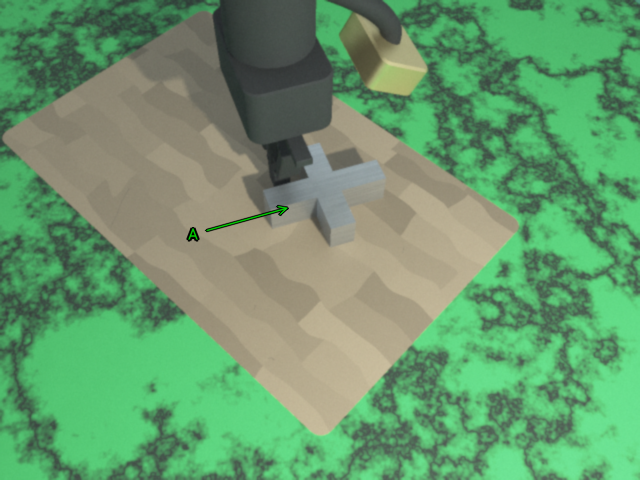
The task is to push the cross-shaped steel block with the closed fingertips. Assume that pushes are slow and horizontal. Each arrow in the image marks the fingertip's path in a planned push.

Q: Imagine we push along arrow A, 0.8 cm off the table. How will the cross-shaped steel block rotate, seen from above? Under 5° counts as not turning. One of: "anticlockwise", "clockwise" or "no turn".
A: no turn
